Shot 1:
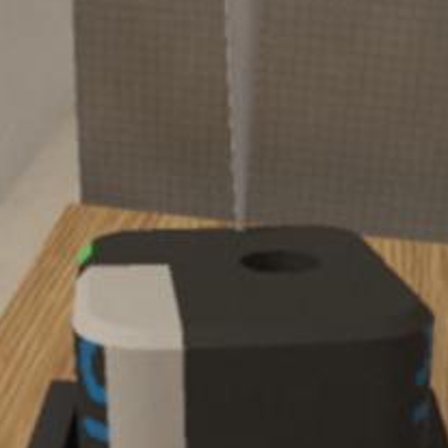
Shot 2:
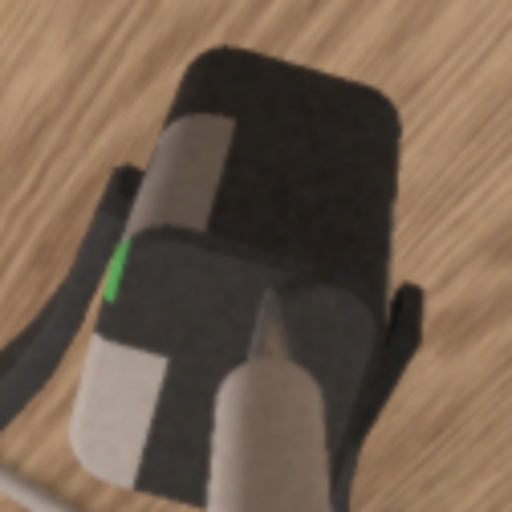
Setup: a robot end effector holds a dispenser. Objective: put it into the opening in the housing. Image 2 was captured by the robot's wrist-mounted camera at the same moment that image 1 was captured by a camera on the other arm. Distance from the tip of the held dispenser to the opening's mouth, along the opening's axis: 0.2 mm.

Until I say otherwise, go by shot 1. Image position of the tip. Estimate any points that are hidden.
(241, 230)
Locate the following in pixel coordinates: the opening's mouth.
(280, 261)
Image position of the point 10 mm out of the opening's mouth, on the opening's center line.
(281, 154)
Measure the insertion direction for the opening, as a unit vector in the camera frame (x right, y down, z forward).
[-0.01, 0.99, 0.16]
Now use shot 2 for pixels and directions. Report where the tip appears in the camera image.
(270, 292)
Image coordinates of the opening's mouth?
(263, 385)
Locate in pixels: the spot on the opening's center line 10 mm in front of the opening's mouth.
(254, 434)
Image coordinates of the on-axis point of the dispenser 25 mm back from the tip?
(269, 371)
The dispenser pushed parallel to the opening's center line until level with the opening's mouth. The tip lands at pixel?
(270, 291)
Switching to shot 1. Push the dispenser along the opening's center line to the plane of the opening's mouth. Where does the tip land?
(241, 232)
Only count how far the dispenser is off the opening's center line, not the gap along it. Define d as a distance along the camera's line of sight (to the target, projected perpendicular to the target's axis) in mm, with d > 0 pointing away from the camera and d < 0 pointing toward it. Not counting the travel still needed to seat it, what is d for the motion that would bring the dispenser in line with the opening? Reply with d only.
-10.5
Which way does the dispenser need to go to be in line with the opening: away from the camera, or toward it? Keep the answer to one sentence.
It needs to go toward the camera.
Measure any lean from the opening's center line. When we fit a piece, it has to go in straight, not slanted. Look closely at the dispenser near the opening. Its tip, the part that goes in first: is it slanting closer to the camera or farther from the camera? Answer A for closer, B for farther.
A
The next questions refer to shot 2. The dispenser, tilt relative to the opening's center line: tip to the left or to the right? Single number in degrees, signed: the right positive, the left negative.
-3
